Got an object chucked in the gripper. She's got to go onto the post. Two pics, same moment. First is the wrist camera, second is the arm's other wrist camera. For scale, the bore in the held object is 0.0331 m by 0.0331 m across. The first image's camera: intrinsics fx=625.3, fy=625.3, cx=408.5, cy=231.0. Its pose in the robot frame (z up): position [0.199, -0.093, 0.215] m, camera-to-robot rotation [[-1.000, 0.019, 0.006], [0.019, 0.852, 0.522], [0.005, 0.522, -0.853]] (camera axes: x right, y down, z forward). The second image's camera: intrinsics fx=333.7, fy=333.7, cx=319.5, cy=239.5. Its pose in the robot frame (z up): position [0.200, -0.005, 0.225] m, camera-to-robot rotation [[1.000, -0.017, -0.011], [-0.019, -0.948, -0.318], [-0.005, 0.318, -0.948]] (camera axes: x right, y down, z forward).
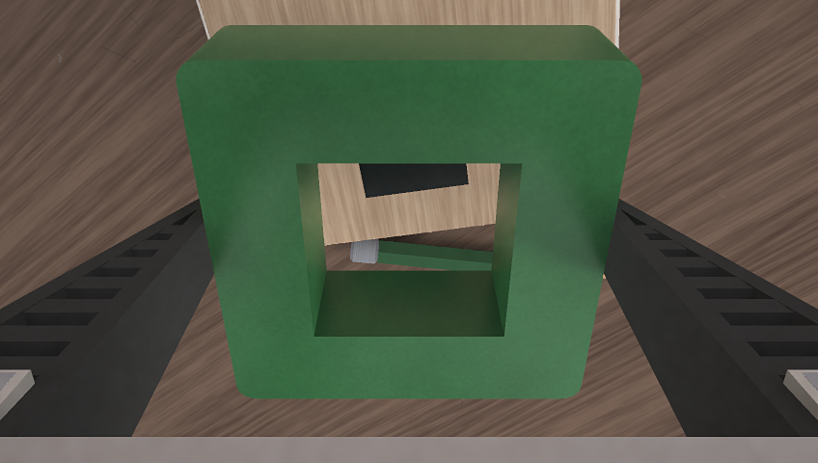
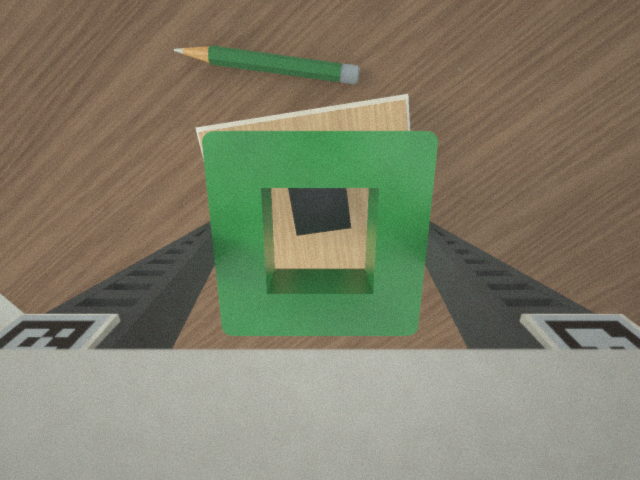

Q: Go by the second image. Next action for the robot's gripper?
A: Turn the object 8° counterclockwise, as seen from its back end. Then push it straight on.
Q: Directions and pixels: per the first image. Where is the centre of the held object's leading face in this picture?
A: [409, 198]
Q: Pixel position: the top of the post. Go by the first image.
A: [409, 143]
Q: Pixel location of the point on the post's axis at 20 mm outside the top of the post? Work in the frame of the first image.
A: [409, 184]
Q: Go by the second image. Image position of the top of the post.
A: [319, 205]
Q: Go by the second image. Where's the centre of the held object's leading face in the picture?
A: [320, 225]
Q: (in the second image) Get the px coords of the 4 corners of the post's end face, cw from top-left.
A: [286, 181], [344, 172], [351, 228], [296, 235]
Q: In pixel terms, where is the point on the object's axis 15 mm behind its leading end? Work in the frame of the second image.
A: [320, 238]
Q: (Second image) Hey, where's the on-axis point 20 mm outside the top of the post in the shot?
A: [319, 217]
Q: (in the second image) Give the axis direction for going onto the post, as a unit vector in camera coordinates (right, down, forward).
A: [0.00, -0.32, 0.95]
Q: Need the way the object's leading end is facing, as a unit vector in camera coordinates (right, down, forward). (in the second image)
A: [0.00, -0.32, 0.95]
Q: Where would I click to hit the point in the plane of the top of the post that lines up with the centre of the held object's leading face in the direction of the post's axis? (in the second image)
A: [320, 207]
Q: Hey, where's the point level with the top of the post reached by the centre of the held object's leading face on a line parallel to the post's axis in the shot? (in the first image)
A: [408, 139]
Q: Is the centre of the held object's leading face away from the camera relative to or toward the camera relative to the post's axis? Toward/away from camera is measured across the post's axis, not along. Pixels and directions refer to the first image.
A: Toward
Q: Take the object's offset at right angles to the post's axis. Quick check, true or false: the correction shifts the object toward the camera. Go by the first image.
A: False
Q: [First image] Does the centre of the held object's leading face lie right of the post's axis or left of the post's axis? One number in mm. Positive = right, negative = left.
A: -0.2
